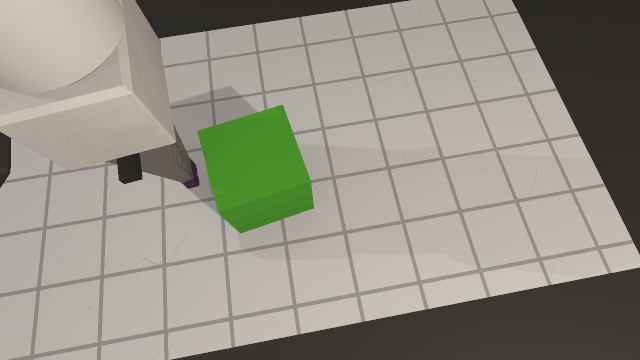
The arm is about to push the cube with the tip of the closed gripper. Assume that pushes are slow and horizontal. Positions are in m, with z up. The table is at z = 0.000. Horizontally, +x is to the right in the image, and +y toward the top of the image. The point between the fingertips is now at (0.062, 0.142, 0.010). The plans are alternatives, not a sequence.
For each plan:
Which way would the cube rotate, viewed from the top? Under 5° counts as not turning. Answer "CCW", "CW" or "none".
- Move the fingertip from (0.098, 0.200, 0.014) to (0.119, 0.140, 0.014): none
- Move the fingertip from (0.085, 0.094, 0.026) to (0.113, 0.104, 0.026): CCW
